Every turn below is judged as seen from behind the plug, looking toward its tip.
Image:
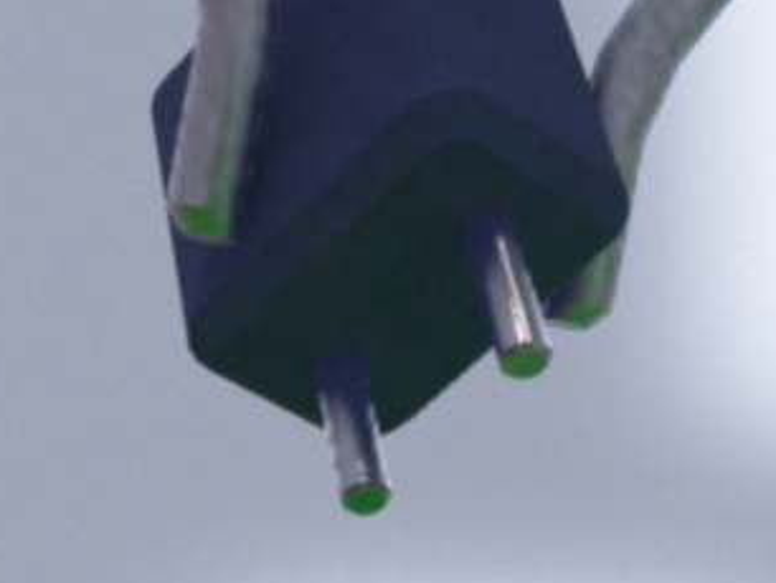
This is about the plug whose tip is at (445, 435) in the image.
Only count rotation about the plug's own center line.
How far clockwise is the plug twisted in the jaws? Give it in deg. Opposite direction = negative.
-18
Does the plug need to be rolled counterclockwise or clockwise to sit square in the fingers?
Clockwise
